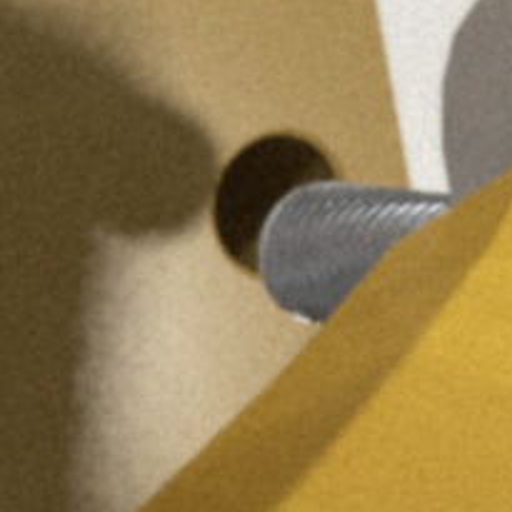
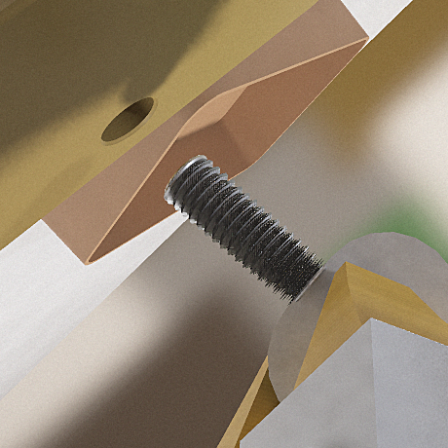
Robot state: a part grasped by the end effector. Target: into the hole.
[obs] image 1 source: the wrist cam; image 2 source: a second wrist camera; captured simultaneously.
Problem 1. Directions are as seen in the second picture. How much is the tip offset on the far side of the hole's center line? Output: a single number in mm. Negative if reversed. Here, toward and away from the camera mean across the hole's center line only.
-4.0
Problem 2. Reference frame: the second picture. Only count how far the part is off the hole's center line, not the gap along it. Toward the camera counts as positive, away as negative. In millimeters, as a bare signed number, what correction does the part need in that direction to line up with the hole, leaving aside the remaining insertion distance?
-4.0
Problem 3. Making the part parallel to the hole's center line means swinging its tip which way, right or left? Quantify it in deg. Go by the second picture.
8° right
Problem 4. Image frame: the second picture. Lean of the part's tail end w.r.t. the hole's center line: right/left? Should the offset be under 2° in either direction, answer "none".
right
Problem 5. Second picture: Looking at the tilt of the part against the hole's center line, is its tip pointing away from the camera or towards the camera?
away
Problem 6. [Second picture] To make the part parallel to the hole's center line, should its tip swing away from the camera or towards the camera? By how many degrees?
7° towards
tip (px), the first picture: (324, 251)
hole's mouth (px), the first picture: (281, 205)
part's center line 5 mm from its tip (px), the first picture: (363, 259)
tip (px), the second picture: (184, 177)
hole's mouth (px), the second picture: (129, 121)
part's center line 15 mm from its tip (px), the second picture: (272, 253)
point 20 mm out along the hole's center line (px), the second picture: (230, 236)
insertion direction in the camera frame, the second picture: [-0.65, -0.75, -0.14]
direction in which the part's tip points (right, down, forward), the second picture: [-0.76, -0.65, -0.03]
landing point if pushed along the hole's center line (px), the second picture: (126, 110)
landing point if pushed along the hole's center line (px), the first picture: (222, 222)
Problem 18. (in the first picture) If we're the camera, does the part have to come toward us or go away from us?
away from us
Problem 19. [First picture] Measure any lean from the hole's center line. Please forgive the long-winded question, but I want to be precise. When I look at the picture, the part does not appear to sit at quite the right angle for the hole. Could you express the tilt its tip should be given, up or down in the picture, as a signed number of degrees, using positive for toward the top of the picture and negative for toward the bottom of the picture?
+2°
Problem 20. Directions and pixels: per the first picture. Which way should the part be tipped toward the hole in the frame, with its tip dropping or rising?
rising
